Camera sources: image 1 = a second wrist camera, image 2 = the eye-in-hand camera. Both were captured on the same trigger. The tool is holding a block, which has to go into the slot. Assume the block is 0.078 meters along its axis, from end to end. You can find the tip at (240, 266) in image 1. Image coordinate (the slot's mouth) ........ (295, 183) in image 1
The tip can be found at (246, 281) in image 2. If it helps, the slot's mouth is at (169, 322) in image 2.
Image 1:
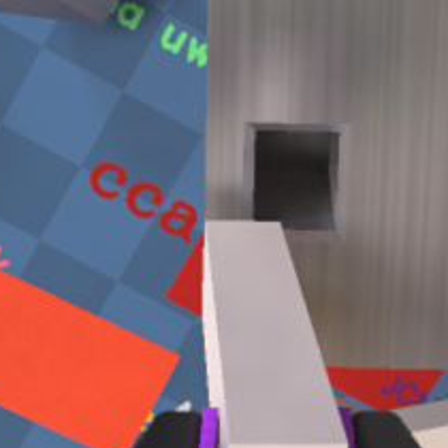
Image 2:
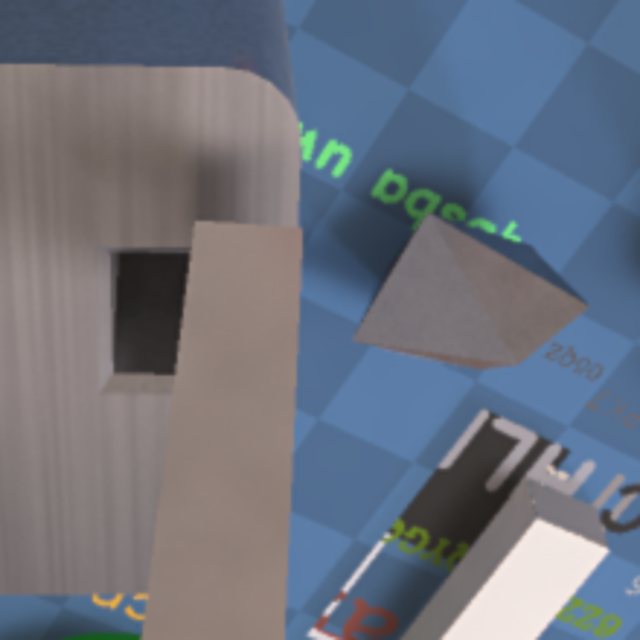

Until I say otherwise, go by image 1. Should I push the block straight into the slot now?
No. Tilt the block's tail end 4.7 deg left and 3.4 deg to the far side, pivoting on its tip. Shift the block 8.2 mm right and 10.6 mm to the near side. Then guide it straight in.
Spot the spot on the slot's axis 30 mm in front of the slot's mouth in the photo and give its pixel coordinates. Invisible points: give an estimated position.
(298, 251)
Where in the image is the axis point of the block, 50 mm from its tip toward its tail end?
(264, 398)
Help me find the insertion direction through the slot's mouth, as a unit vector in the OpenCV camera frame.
[0.00, -0.26, 0.97]
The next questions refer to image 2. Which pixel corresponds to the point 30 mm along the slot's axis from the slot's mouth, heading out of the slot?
(170, 480)
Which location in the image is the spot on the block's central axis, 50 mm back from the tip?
(218, 607)
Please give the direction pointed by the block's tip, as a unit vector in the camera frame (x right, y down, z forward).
[0.02, -0.66, 0.75]
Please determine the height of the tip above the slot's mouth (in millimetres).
8.6 mm
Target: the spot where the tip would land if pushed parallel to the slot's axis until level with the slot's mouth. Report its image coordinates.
(243, 240)
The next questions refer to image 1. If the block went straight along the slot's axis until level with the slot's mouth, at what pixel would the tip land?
(242, 246)
